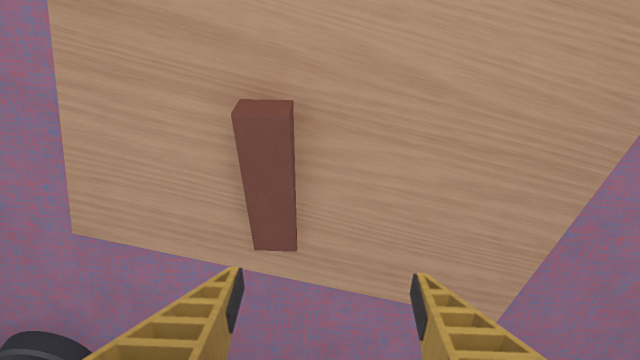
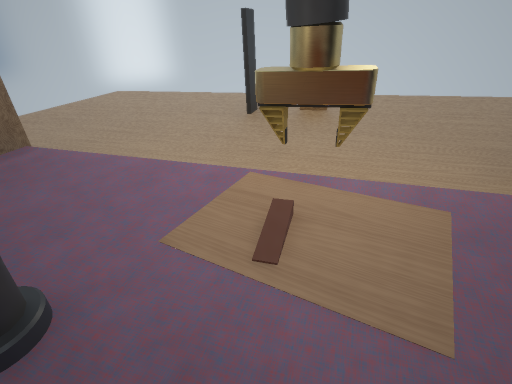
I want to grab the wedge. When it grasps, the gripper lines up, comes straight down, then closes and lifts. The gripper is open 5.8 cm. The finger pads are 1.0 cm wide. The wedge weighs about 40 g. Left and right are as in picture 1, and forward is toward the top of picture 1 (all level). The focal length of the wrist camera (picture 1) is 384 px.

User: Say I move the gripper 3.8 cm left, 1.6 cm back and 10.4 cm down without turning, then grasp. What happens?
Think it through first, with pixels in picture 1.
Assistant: Open fingertips: (219, 167) and (315, 170)
Their height above the table: 1.3 cm
Way in: clear.
The fingers overlap it by 0.4 cm from their tips.
Width at the pads: 3.0 cm
Once gripped, the pads press on it head-on.
Weight: about 40 g
Center of mass: (268, 169), 0.3 cm horizontally from the middle of where it's gripped
The pads can hold that.
Answer: It's held firmly, and lifts cleanly.

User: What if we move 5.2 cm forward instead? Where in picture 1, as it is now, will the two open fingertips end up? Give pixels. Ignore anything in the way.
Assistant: (224, 141) and (434, 146)

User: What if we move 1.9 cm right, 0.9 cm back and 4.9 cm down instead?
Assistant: (307, 216) and (432, 220)
